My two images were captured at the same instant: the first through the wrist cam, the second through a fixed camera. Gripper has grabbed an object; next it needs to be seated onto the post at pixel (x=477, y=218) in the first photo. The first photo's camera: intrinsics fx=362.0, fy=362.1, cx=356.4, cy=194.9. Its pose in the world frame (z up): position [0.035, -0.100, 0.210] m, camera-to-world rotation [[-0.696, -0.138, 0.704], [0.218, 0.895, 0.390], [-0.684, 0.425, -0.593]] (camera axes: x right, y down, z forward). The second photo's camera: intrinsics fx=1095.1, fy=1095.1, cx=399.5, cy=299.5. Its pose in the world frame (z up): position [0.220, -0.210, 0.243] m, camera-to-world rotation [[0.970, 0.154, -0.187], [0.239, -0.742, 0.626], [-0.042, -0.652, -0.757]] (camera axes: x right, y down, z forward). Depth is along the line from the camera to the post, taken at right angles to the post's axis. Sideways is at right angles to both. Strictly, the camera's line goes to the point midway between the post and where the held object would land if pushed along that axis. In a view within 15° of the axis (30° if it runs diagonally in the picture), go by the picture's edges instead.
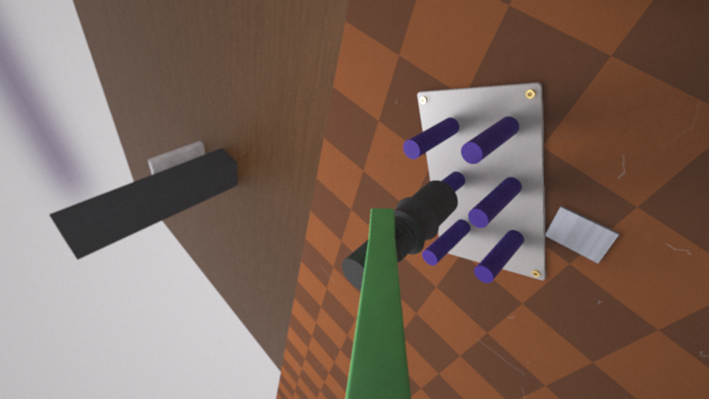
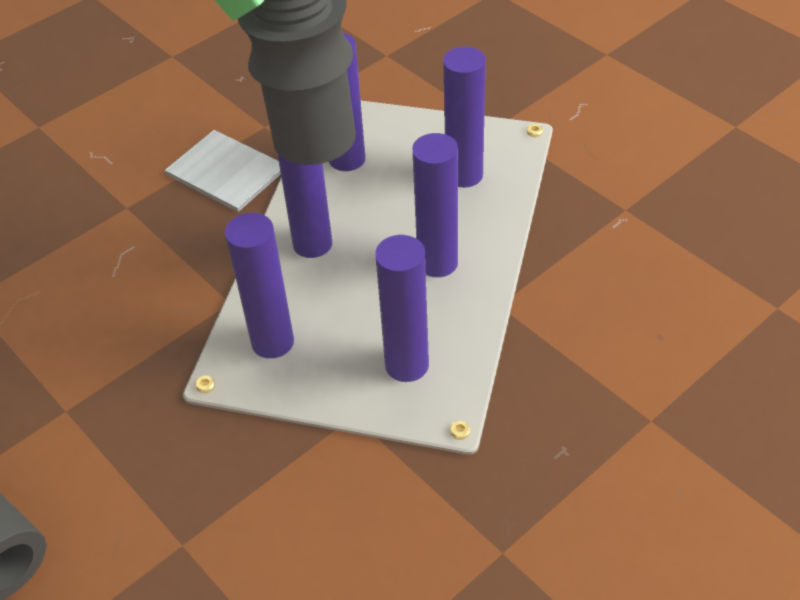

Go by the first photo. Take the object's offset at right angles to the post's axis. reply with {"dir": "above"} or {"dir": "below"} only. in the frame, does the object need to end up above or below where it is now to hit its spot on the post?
{"dir": "below"}
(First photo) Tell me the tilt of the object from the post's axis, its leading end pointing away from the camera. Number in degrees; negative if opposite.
1
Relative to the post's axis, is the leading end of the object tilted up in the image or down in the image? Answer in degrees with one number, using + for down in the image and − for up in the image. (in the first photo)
-3
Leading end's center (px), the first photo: (440, 197)
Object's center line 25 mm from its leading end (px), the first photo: (415, 219)
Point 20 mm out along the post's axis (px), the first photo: (459, 235)
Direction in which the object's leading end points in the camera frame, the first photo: [0.64, -0.46, 0.61]
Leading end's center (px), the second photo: (314, 138)
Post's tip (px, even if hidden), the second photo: (295, 129)
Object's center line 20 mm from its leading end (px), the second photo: (303, 72)
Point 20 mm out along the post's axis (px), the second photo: (286, 70)
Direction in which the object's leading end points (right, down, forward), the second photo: [0.08, 0.68, 0.73]
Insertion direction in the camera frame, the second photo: [0.04, 0.65, 0.76]
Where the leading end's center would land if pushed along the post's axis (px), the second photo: (320, 181)
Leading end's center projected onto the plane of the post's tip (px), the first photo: (454, 186)
